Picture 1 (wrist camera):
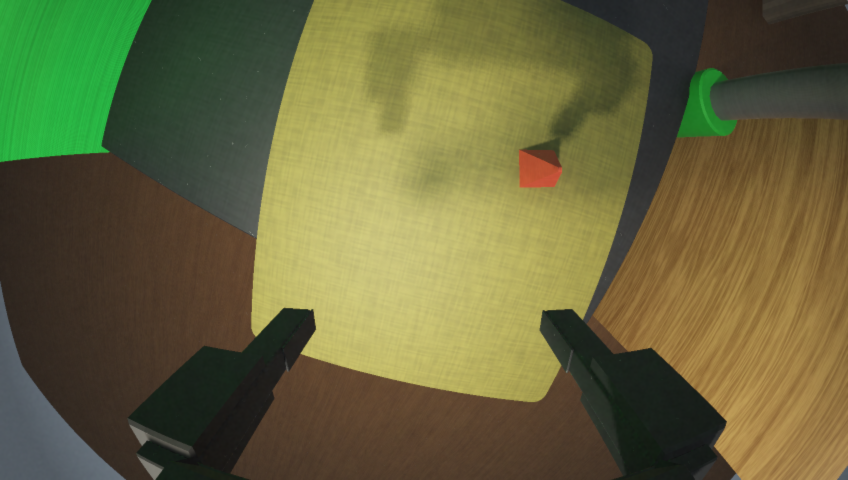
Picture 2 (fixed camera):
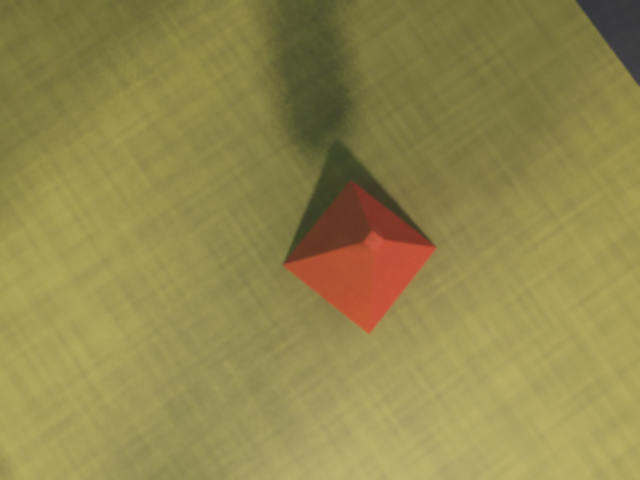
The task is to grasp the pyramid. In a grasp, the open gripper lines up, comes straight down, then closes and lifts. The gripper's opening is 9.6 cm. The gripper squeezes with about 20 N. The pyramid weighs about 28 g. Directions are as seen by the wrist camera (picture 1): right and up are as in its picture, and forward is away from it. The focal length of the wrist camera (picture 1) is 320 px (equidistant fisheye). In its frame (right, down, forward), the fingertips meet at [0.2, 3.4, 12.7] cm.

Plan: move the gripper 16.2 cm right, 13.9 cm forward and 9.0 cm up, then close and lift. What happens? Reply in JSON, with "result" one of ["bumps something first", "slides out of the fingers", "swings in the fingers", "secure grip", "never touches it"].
{"result": "bumps something first"}
